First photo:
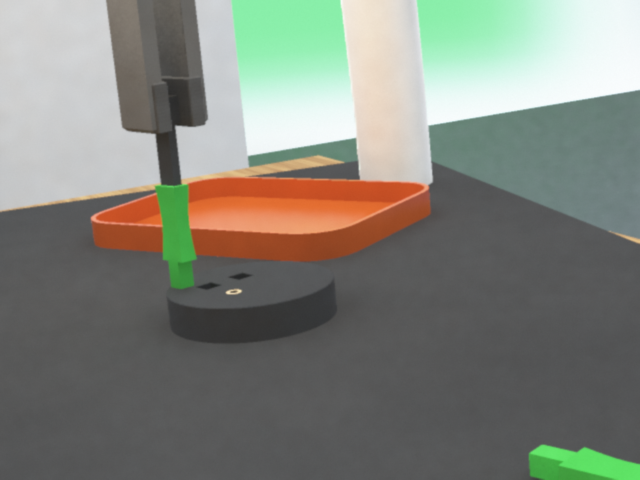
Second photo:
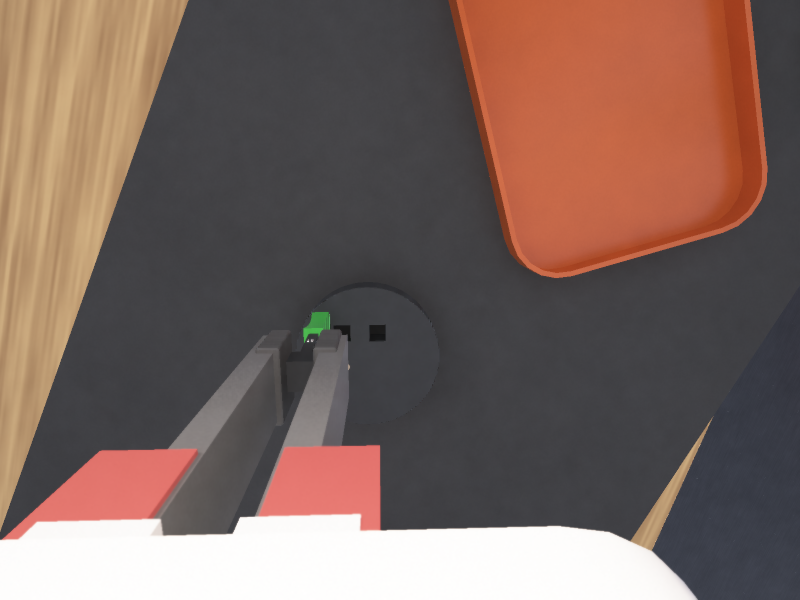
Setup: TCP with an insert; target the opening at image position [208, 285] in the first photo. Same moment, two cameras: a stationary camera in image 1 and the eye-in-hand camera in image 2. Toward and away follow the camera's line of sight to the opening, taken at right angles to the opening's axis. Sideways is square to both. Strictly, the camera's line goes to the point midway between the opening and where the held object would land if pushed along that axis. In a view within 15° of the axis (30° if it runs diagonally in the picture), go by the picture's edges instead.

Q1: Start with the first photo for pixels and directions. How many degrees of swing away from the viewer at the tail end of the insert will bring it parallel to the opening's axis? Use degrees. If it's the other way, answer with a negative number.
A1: -3
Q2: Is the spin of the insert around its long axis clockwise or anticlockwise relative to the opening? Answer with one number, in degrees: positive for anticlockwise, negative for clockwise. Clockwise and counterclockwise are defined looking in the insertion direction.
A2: 0
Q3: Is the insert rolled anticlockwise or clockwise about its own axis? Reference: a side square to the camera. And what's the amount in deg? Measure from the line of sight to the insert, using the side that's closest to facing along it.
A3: Hard to tell from this view: somewhere between 11° anticlockwise and 40° anticlockwise. I'd look again from closer, or from another side.
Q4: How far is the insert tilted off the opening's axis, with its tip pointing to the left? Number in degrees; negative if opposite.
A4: 1
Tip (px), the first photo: (182, 286)
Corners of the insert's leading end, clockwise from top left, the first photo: (171, 287), (184, 284), (194, 285), (180, 289)
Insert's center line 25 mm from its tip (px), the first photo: (176, 230)
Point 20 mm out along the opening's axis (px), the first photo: (203, 241)
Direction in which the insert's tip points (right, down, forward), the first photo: [0.09, 0.98, 0.18]
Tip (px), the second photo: (322, 321)
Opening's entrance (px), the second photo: (342, 333)
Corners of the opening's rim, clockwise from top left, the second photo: (333, 325), (349, 325), (350, 341), (334, 341)
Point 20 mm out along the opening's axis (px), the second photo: (338, 345)
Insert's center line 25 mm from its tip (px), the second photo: (318, 333)
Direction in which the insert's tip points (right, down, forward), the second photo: [-0.07, -0.18, 0.98]
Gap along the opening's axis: 1 mm
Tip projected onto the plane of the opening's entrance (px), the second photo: (323, 321)
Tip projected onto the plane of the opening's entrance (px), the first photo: (183, 289)
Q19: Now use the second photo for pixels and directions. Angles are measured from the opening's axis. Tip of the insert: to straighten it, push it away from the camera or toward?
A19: Toward
